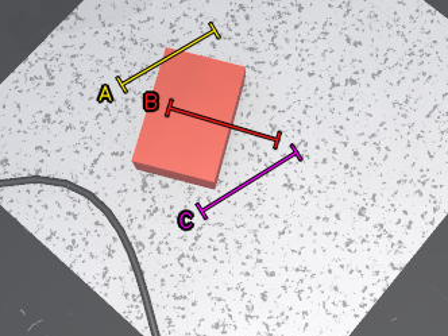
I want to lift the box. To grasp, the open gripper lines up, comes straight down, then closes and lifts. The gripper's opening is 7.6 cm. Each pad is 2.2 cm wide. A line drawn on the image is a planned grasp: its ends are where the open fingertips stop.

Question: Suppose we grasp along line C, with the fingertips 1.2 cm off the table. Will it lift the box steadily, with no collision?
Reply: No.
